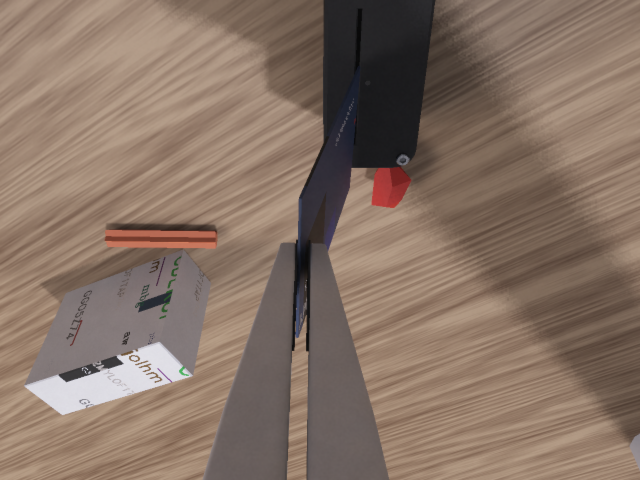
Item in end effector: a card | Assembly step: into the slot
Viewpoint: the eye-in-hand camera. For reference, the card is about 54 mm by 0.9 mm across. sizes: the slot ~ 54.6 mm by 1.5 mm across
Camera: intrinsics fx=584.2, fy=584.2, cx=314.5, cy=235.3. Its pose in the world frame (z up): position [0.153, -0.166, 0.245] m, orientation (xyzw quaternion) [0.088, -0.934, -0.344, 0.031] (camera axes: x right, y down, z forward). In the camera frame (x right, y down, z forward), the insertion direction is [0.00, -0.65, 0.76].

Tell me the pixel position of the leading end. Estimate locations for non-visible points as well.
x=353, y=131
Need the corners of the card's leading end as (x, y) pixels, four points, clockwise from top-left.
x=358, y=69, x=360, y=69, x=350, y=184, x=348, y=184
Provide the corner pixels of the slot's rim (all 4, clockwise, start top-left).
x=358, y=11, x=362, y=11, x=355, y=143, x=352, y=143
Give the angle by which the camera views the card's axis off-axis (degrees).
30°
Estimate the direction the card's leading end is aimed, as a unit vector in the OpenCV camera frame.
[0.23, -0.61, 0.76]
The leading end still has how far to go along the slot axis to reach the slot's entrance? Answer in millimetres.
2.0 mm
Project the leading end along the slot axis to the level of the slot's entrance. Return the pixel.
x=353, y=128
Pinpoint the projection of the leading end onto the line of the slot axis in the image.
x=357, y=84
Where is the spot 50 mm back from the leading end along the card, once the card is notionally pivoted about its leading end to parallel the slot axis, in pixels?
x=361, y=208
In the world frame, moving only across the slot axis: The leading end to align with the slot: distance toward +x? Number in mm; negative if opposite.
3.3
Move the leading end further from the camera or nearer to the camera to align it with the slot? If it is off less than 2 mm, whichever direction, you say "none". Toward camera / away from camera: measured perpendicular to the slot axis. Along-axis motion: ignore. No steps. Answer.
Nearer
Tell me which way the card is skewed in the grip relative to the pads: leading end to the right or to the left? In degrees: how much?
Right, 13°
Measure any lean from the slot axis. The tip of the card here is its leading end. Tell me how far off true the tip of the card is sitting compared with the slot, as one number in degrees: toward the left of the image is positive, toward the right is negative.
-13°
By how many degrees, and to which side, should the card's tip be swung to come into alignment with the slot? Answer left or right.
13 degrees, left
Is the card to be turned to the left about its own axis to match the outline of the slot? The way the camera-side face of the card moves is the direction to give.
Yes
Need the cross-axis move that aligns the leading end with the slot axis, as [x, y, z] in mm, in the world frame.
[3.3, -19.5, 0.0]
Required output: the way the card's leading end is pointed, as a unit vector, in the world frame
[-0.23, -0.02, -0.97]
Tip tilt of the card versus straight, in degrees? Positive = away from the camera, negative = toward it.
+3°
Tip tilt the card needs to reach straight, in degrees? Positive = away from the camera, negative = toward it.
-3°
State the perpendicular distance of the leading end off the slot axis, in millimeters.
19.8 mm
